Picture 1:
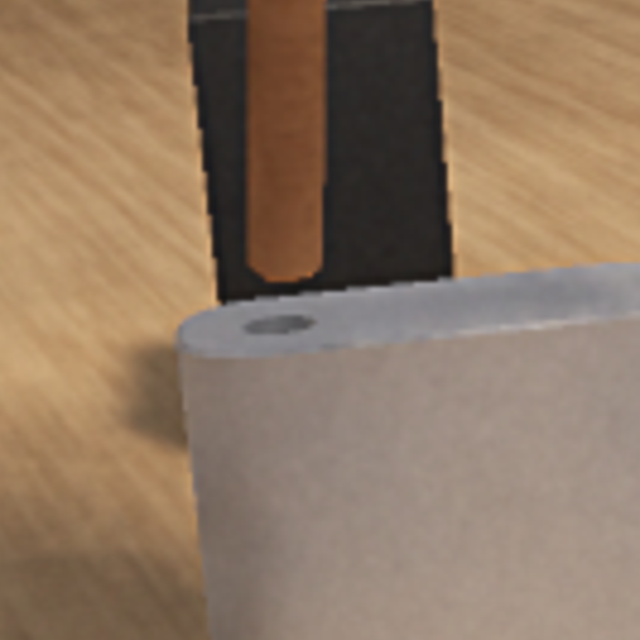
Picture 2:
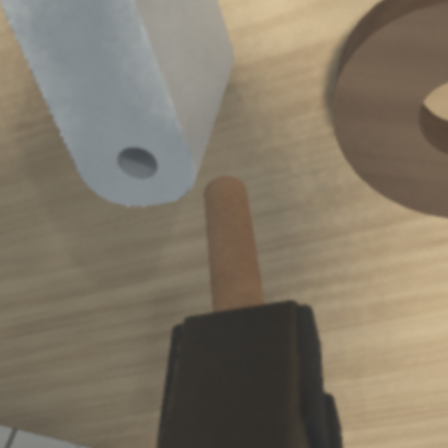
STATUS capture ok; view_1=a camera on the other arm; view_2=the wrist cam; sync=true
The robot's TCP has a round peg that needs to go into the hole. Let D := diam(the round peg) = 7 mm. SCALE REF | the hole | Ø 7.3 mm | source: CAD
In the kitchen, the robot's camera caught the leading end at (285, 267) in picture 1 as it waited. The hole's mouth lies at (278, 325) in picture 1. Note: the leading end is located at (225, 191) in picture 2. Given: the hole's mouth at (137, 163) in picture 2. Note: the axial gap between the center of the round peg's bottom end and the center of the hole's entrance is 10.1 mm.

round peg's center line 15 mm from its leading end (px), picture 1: (285, 121)
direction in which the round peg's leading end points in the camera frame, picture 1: [-0.04, 0.77, 0.64]
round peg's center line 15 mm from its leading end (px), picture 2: (232, 249)
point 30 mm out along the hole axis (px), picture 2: (81, 295)
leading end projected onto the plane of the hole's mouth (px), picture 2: (236, 151)
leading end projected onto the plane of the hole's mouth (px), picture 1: (295, 371)
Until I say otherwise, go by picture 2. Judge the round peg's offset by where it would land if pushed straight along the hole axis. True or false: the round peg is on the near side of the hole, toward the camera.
True
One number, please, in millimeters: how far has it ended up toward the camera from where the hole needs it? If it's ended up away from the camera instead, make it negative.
+10.0 mm
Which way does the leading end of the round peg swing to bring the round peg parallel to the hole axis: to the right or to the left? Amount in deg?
11 degrees right
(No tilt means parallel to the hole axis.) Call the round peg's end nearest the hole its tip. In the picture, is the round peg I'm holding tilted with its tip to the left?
Yes
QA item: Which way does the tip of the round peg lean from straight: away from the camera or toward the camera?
The tip leans 13° away from the camera.
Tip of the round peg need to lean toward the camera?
Yes
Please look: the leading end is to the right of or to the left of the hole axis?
right
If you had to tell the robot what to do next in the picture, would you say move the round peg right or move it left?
I'd say move it left.
